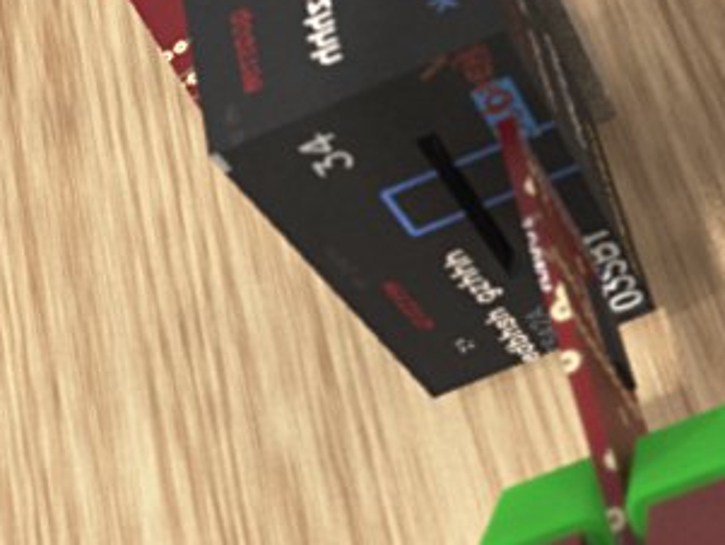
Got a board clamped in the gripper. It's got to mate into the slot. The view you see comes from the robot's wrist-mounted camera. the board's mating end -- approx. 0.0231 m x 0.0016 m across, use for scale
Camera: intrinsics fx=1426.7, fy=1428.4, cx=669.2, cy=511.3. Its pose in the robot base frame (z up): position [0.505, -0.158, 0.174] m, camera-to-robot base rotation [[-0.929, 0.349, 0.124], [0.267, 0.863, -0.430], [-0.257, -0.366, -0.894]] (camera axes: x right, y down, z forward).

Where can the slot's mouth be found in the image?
(475, 211)
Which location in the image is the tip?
(548, 195)
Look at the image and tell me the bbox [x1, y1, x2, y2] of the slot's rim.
[413, 131, 528, 279]
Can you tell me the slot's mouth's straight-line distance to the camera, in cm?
13.8 cm
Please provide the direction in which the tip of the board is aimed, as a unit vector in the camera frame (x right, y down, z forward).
[-0.27, -0.86, 0.43]
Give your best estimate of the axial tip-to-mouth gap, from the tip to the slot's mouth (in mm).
2 mm
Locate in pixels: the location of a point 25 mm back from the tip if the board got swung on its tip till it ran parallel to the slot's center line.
(616, 421)
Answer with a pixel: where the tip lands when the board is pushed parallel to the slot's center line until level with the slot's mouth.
(543, 178)
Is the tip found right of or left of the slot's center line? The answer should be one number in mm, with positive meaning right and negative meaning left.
+7
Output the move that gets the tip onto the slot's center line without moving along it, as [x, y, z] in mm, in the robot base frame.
[7.2, 0.0, -0.7]
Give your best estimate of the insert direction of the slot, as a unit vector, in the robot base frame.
[0.00, -1.00, 0.00]
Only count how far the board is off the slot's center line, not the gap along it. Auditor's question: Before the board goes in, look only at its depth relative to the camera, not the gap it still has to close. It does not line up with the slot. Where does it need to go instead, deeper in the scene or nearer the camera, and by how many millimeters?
Deeper in the scene, 2 mm
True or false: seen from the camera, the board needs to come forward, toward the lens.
False
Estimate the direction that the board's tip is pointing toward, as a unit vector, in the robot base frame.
[0.00, -1.00, 0.00]
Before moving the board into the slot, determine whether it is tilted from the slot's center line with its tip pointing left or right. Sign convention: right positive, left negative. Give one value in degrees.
0
